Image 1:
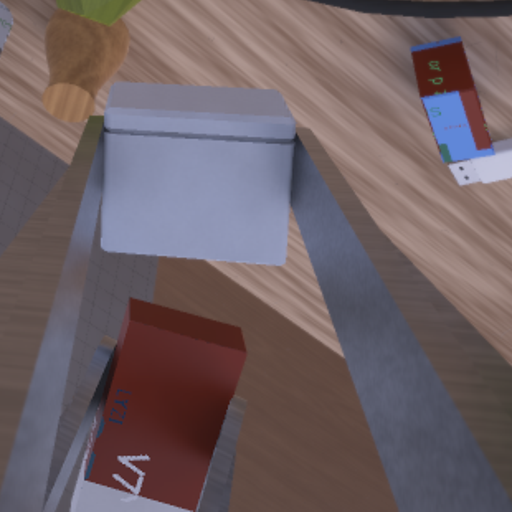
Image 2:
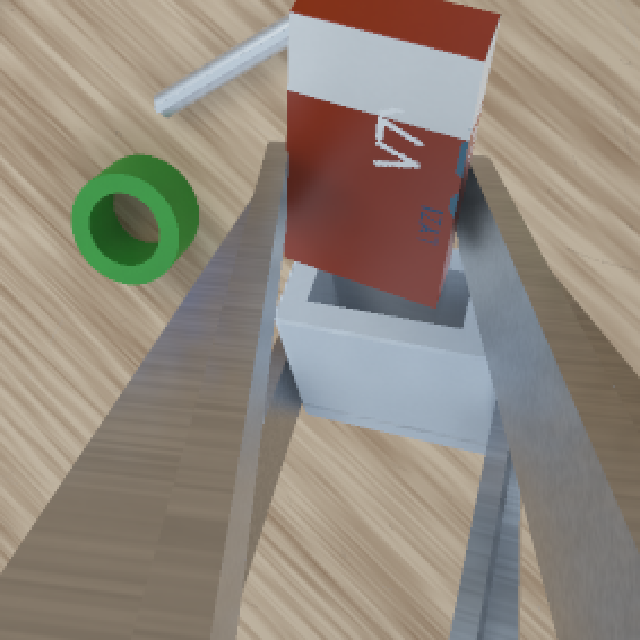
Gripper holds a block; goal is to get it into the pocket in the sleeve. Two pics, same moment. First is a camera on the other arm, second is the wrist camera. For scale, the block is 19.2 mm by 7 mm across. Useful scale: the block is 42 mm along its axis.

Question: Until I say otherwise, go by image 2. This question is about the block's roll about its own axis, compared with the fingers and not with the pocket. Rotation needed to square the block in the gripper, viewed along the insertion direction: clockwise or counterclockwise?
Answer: Counterclockwise
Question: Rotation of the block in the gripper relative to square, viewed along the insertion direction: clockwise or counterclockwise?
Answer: Clockwise
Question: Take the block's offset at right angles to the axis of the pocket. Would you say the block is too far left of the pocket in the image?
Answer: Yes
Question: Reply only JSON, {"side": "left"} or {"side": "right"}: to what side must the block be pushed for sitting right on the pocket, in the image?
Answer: {"side": "right"}
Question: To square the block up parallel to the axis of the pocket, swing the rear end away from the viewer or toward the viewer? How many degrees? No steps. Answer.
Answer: Away, 5.9 degrees
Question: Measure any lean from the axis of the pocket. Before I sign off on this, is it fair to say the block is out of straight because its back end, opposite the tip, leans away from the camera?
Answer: No
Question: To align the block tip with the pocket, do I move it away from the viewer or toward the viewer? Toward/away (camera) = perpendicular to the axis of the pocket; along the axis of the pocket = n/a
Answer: Away
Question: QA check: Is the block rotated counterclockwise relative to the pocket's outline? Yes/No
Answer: No
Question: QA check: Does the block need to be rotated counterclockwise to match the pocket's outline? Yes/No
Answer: Yes
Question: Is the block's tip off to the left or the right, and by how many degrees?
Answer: The left, 11.2°
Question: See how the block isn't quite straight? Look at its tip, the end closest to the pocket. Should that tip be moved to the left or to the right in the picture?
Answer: Right
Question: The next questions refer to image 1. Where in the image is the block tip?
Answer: [186, 323]
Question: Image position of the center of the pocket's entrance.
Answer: [190, 235]
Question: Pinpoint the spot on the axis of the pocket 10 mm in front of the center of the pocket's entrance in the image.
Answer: [187, 289]
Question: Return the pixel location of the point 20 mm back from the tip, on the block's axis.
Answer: [155, 426]
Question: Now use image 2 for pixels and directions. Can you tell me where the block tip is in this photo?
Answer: [366, 260]
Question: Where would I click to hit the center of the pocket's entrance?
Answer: [389, 287]
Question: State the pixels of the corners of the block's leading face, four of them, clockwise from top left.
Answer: [302, 215], [449, 263], [435, 309], [283, 257]
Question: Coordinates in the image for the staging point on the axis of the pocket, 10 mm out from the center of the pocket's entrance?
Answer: [379, 239]
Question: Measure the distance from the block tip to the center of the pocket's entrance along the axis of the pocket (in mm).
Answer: 12.8 mm
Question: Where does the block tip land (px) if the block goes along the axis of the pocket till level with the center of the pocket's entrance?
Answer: [380, 322]
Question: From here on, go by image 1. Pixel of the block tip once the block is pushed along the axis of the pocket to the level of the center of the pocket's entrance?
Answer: [190, 251]
